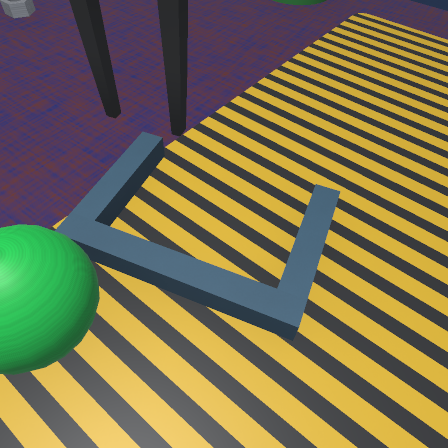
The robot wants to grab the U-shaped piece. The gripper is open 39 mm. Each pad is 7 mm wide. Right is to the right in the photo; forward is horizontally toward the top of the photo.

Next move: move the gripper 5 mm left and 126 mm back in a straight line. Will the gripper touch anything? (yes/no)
yes
